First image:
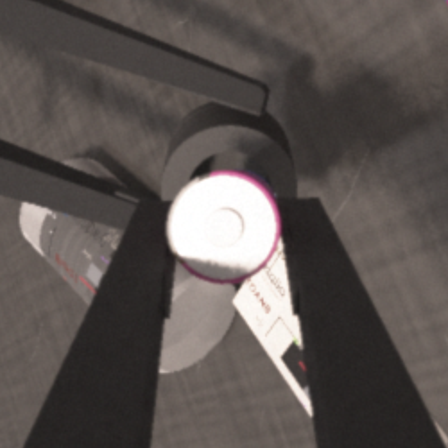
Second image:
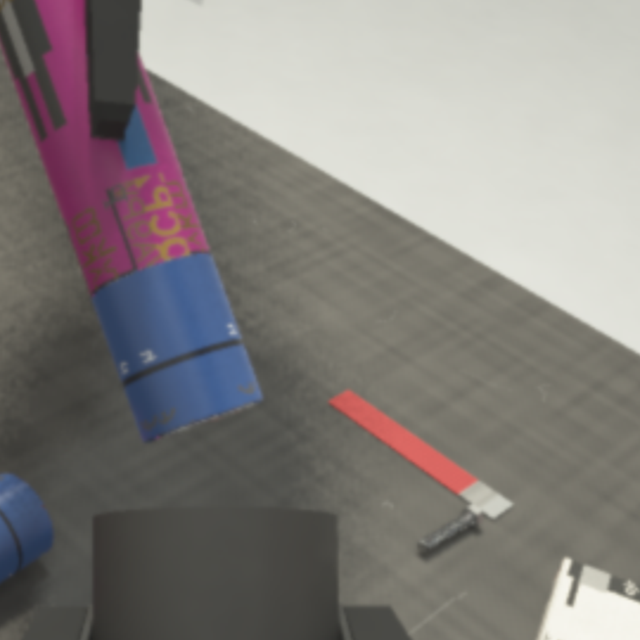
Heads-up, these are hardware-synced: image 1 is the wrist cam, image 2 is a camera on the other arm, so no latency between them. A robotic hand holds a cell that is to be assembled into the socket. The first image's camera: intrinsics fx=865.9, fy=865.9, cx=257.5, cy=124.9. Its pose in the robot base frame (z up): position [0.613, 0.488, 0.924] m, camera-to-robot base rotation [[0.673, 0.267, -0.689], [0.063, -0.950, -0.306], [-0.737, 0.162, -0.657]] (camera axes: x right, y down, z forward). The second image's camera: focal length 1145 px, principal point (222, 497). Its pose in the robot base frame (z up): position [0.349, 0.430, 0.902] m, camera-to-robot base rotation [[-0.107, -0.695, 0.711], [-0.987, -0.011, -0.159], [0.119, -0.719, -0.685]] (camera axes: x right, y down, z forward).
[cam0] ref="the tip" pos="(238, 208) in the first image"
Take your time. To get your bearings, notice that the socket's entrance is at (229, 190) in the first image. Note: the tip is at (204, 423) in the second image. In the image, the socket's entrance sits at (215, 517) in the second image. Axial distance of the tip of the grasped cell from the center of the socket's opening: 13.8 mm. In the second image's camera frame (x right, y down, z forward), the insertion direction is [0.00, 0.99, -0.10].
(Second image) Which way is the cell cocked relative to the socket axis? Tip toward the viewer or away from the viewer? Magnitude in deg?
7.6° away
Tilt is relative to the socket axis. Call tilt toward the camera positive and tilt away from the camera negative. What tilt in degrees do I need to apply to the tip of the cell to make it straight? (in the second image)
+7.6°
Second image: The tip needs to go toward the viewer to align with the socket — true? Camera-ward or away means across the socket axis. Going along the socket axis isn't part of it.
Yes
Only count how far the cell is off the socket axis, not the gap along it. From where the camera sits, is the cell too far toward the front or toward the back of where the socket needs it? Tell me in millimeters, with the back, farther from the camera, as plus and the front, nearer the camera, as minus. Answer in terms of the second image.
+1.8 mm
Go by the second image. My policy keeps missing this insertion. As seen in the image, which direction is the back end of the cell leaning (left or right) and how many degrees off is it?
Left, 19.5 degrees
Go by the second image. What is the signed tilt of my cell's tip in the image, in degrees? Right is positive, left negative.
19.5°
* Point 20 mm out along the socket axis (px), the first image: (230, 223)
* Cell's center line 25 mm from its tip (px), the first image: (234, 214)
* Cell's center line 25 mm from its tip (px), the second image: (144, 258)
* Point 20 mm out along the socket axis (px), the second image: (214, 378)
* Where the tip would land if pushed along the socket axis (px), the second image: (204, 518)
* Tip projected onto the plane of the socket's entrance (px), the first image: (237, 186)
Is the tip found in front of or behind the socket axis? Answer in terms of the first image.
In front
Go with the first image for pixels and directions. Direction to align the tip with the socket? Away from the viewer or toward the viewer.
Away
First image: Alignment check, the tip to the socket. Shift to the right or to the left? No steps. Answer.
Left
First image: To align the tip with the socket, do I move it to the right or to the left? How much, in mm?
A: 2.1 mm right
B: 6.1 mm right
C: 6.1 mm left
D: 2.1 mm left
D
